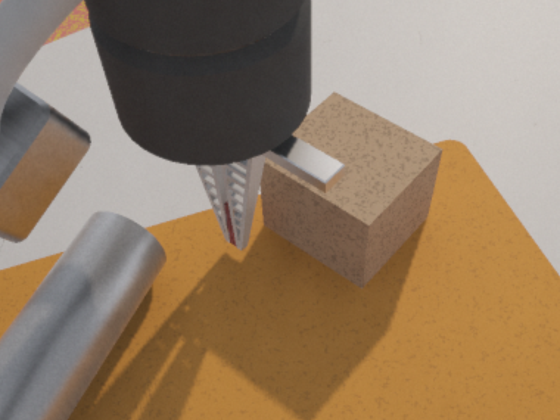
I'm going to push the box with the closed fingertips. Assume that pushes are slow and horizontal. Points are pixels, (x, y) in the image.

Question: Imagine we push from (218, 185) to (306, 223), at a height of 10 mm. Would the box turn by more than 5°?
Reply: Yes.

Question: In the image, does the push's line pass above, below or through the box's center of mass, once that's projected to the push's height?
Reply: Below it

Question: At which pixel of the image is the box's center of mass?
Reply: (348, 189)

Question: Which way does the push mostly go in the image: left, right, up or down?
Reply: right
